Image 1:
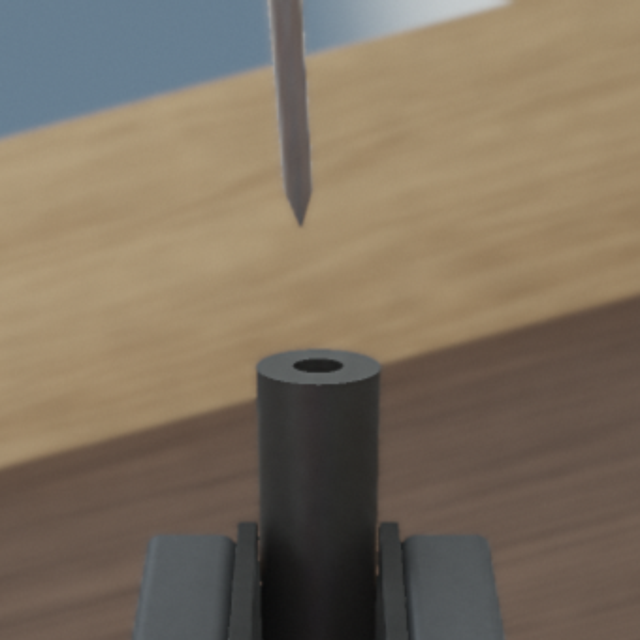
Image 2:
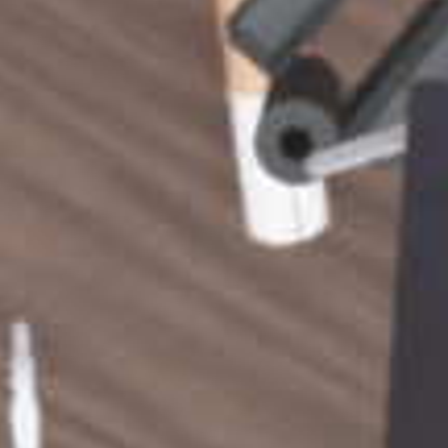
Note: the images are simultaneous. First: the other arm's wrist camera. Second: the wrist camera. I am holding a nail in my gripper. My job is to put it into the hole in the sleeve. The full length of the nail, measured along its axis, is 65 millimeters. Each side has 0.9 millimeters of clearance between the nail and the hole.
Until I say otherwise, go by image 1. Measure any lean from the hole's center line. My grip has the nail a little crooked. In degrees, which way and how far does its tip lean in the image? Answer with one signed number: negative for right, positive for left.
-3°
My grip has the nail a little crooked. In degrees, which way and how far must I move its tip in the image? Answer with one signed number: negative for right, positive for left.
3°
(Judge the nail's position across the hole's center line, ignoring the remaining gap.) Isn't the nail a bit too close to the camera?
Yes
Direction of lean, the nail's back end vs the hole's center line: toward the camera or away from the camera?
toward
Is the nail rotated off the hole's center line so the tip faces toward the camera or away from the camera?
away
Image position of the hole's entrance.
[318, 365]
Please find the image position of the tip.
[300, 226]
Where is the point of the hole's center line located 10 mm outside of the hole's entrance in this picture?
[318, 233]
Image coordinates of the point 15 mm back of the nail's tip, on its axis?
[287, 34]
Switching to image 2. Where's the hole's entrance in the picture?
[295, 143]
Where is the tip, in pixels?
[306, 168]
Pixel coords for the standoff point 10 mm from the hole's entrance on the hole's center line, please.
[291, 166]
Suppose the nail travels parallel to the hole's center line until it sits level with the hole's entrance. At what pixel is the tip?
[310, 143]
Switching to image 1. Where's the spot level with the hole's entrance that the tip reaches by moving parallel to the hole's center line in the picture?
[301, 369]
